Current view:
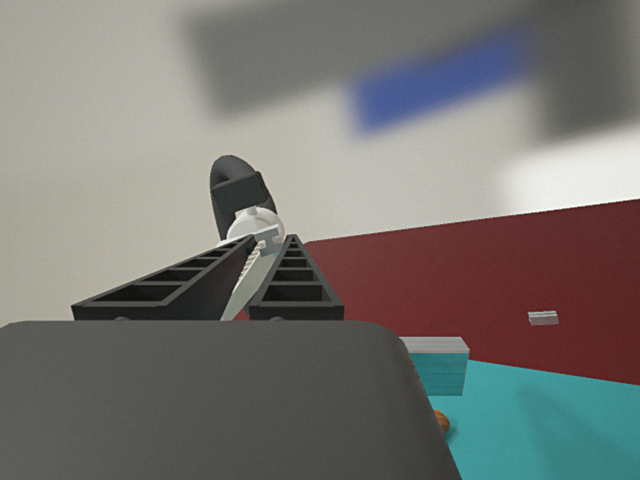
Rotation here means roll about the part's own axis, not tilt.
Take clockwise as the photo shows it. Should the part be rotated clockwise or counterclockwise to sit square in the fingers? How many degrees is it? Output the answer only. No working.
Clockwise, 17°
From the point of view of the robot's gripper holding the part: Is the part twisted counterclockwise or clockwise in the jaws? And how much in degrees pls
Counterclockwise, 17°
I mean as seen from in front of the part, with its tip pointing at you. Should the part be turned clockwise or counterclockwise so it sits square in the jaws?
Counterclockwise
